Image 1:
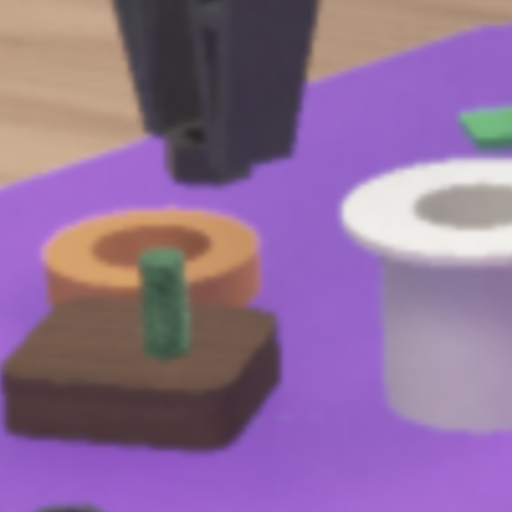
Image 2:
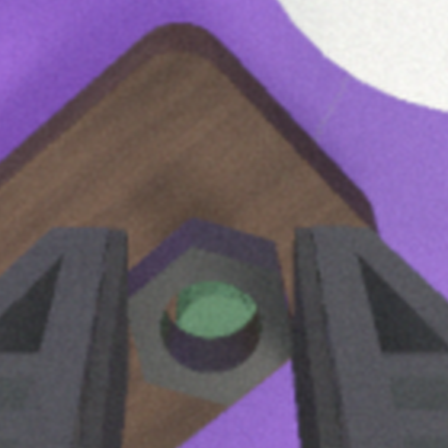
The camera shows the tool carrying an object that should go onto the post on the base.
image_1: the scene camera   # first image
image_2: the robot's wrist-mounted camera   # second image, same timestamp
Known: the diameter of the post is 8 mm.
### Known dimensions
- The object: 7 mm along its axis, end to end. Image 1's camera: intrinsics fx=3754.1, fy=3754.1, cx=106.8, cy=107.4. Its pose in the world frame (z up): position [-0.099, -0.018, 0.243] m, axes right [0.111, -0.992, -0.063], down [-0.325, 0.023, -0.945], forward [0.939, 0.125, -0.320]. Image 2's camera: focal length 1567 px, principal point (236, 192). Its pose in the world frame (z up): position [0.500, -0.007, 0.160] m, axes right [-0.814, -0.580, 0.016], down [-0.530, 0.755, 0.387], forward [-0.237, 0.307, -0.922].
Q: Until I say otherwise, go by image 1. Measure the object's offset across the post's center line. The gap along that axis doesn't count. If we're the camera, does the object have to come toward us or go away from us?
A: toward us

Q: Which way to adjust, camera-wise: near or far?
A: Near.

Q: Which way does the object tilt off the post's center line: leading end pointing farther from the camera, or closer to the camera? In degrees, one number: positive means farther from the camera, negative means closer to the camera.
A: -0.7

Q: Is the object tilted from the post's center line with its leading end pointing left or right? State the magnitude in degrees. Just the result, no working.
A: 1.8° left
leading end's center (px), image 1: (208, 174)
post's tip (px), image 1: (161, 256)
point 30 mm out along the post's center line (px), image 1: (150, 78)
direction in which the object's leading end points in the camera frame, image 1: [0.03, 0.95, 0.31]
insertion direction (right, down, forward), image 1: [0.06, 0.95, 0.32]
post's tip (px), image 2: (217, 331)
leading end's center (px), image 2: (210, 293)
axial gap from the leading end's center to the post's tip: 11.5 mm
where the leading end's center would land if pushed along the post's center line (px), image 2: (210, 237)
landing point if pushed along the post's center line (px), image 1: (212, 241)

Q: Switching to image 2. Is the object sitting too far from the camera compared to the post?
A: No
